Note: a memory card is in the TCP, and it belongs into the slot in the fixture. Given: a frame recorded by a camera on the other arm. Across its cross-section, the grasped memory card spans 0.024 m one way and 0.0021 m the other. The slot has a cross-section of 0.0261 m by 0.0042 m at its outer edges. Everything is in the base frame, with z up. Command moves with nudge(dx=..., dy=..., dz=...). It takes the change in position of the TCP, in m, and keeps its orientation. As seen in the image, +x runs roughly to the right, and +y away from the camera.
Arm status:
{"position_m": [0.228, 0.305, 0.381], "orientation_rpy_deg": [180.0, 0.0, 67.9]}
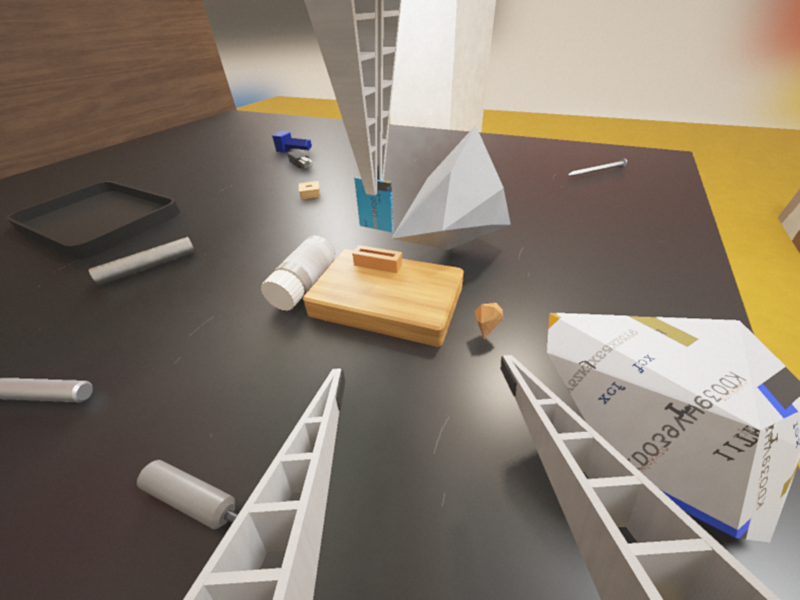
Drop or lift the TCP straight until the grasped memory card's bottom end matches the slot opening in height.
nudge(dx=0.000, dy=0.000, dz=-0.017)
